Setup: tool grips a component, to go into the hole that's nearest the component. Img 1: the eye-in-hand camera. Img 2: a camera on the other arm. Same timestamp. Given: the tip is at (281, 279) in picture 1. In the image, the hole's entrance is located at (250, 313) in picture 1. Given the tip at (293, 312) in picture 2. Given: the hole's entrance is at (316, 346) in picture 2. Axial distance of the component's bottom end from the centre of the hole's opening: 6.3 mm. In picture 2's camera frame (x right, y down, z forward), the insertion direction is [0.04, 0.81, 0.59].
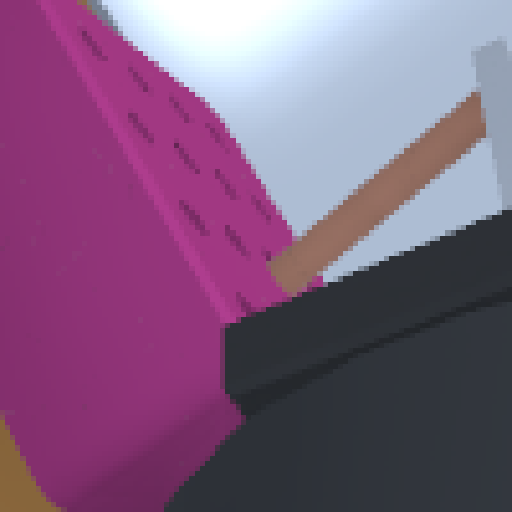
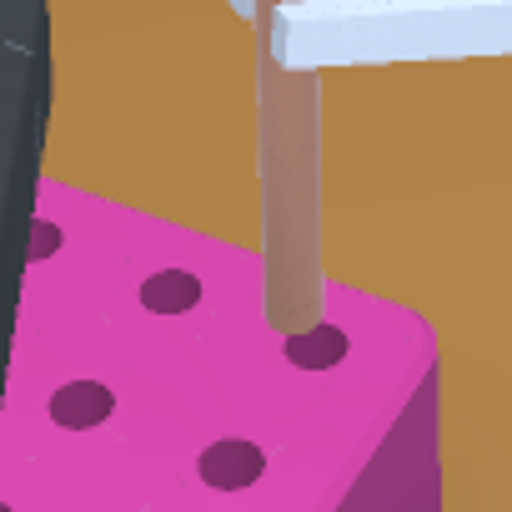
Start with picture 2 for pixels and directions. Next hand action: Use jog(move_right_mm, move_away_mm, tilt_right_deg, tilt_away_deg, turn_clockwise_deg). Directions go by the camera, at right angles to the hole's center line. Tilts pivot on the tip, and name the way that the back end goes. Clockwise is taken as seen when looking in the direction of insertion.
jog(2.1, 1.1, -2, 4, 0)
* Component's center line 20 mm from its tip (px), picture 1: (383, 194)
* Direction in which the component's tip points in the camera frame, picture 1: [-0.75, 0.64, 0.15]
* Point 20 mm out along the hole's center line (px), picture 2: (307, 207)
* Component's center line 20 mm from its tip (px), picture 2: (290, 180)
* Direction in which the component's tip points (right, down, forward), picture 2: [0.01, 0.76, 0.65]
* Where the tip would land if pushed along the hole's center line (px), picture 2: (296, 355)
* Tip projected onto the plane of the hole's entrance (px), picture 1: (247, 303)
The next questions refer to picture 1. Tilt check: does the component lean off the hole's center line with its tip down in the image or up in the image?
Down
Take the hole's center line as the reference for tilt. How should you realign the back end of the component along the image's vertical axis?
Tilt it down
